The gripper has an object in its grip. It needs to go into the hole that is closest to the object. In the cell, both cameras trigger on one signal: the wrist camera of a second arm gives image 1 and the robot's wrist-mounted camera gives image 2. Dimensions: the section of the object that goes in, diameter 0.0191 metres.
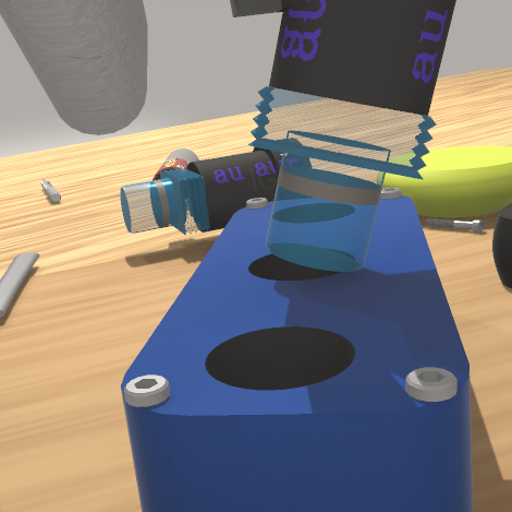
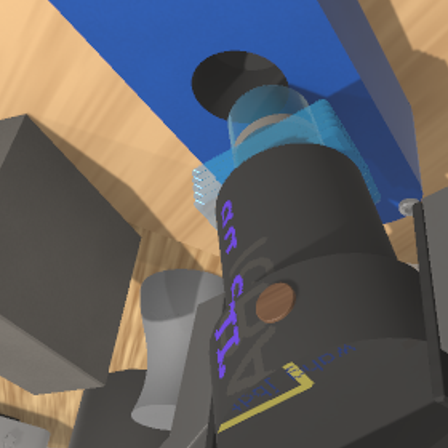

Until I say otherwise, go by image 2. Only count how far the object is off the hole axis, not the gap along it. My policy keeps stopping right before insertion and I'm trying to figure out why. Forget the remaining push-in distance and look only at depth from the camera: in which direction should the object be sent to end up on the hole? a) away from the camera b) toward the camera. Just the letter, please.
b
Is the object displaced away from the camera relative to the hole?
Yes
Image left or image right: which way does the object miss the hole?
Image right
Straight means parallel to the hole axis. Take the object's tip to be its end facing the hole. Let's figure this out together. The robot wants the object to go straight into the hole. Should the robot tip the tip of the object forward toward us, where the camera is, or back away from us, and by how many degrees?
Forward toward us, 12.8 degrees.
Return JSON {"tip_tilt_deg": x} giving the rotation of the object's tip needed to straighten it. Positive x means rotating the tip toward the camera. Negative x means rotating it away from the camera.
{"tip_tilt_deg": 12.8}
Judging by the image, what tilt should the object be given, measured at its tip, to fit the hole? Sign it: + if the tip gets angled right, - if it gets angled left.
10.7°
